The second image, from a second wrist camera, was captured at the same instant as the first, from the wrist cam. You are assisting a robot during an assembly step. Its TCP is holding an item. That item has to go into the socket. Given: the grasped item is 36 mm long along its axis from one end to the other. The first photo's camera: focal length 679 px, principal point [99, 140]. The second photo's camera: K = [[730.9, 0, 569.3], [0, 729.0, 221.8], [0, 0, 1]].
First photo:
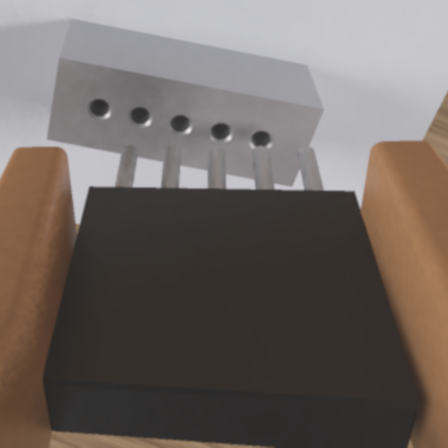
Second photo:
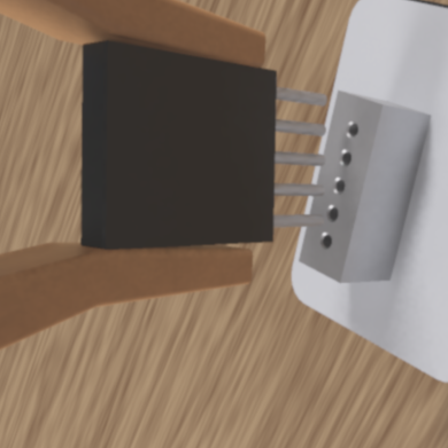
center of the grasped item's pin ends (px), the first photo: [216, 152]
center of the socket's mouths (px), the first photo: [180, 125]
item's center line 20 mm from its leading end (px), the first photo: [218, 271]
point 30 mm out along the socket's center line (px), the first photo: [185, 305]
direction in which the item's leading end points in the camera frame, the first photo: [0.13, -0.53, 0.84]
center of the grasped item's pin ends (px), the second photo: [321, 160]
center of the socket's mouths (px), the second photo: [339, 186]
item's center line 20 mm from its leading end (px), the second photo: [209, 153]
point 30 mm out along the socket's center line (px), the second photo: [169, 171]
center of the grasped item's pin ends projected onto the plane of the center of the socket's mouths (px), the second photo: [344, 163]
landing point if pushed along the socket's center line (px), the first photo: [213, 131]

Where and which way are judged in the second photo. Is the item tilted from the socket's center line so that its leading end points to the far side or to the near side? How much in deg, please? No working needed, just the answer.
0°

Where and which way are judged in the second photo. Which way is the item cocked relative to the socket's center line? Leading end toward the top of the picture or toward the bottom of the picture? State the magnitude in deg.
up, 3°

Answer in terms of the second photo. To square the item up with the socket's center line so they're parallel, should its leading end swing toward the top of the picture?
no

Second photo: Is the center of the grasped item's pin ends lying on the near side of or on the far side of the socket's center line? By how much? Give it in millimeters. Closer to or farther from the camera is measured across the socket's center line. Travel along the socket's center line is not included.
near side, 0.8 mm

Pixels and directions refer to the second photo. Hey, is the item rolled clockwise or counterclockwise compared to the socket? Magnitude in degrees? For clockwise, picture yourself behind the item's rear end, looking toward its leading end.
counterclockwise, 14°

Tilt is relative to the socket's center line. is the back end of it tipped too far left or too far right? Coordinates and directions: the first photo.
left
